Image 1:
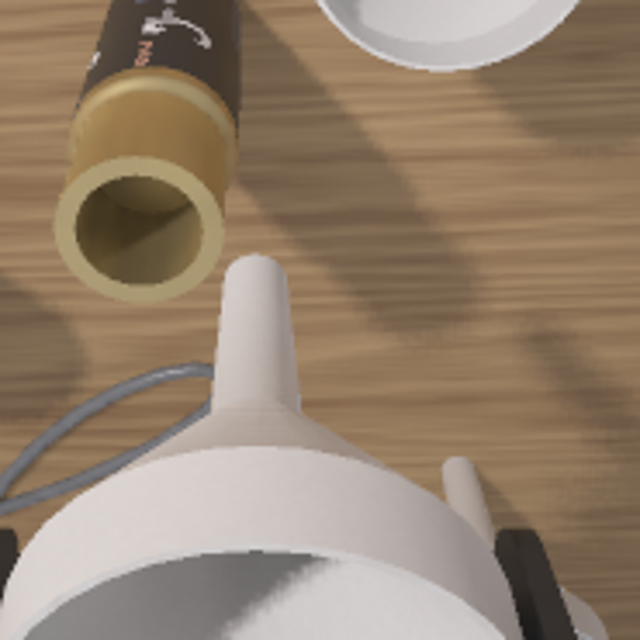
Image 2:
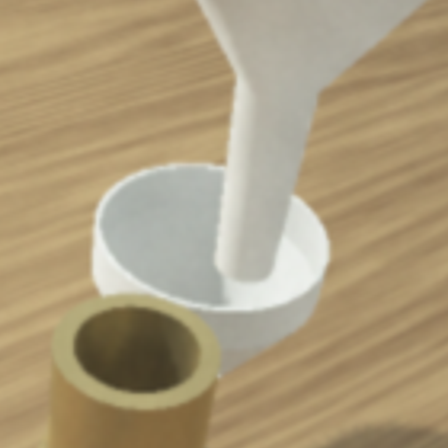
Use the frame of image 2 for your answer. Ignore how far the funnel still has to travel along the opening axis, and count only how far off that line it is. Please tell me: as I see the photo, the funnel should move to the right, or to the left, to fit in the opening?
To the left
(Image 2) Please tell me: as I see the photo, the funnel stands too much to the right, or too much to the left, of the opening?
Too much to the right
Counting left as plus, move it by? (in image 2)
14 mm
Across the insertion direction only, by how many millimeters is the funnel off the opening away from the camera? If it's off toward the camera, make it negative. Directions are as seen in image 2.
+10 mm
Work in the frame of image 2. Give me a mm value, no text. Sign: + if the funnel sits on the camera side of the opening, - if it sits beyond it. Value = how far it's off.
-10
